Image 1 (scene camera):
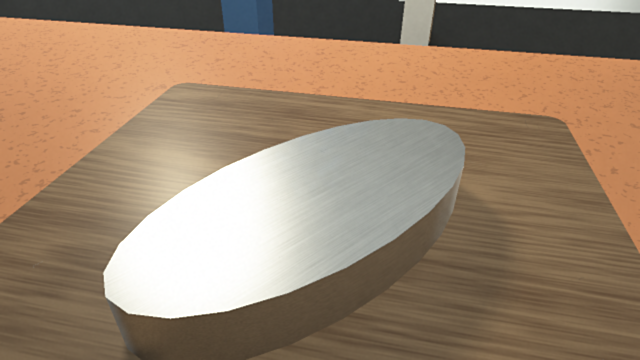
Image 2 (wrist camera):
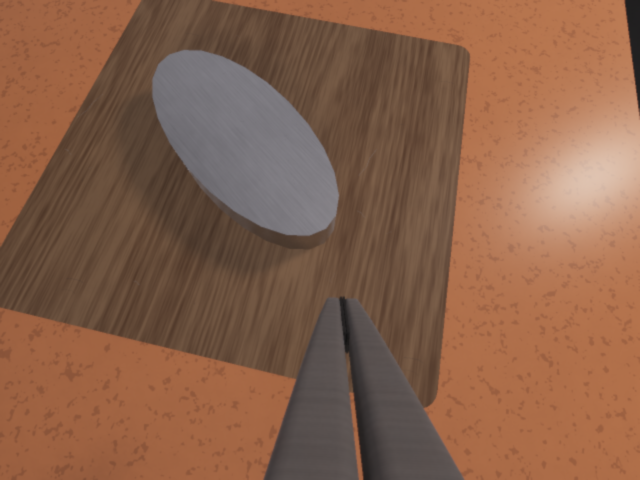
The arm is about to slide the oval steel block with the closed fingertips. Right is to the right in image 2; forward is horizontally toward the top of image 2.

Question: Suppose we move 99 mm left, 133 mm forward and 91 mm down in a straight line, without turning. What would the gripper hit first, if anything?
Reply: The oval steel block
